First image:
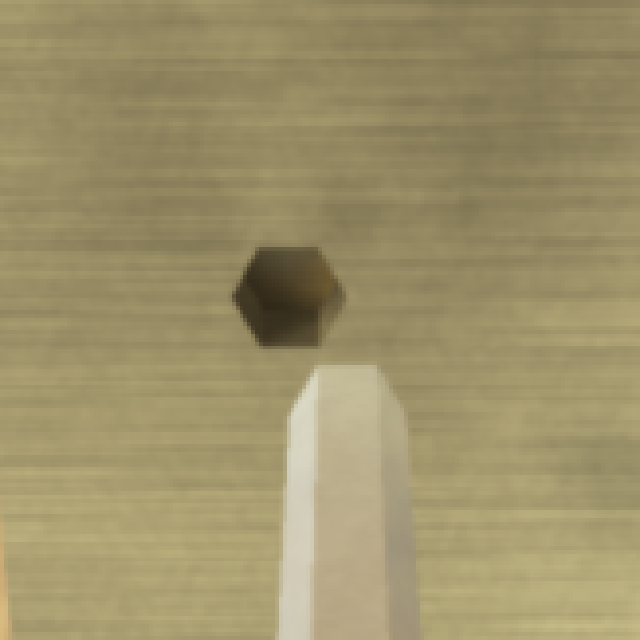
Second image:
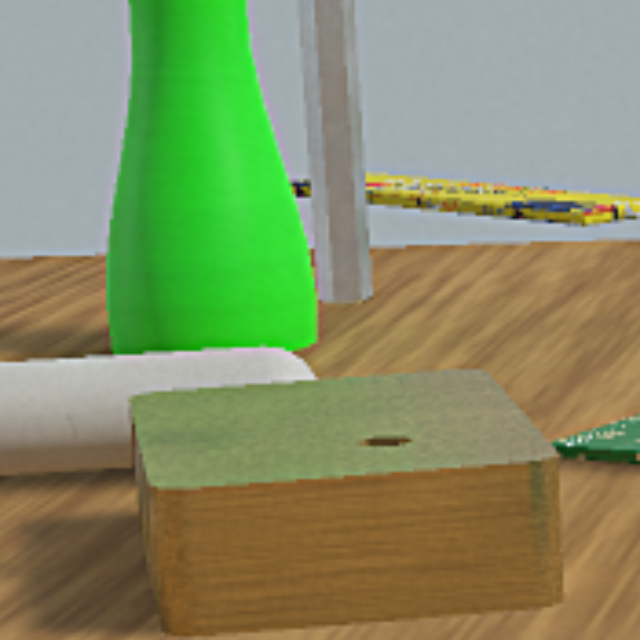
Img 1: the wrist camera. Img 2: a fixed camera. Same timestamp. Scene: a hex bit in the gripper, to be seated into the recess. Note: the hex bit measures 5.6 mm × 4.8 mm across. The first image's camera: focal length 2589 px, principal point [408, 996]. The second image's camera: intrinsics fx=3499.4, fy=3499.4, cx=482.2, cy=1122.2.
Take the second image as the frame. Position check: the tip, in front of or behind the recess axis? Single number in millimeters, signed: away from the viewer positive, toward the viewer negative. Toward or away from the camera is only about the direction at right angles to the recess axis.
1.2

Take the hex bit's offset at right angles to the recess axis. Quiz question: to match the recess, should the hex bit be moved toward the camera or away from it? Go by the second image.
Toward it

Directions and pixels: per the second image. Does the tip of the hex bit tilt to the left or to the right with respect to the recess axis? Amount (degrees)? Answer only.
0 degrees

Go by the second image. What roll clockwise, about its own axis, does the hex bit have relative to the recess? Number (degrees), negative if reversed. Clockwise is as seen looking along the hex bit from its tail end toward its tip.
0

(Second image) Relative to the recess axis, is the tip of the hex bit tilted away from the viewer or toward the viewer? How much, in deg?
0 degrees

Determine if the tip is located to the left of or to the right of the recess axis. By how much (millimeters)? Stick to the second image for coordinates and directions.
left, 3.1 mm

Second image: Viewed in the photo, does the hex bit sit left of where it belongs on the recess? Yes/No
Yes
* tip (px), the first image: [347, 413]
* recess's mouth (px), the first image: [289, 297]
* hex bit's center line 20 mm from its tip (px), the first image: [349, 570]
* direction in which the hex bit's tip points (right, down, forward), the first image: [-0.02, -0.51, 0.86]
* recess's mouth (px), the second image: [385, 441]
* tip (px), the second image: [345, 301]
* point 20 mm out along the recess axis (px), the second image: [373, 242]
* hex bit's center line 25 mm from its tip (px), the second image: [328, 45]
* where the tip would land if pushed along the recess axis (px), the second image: [354, 441]
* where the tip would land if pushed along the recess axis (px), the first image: [347, 326]
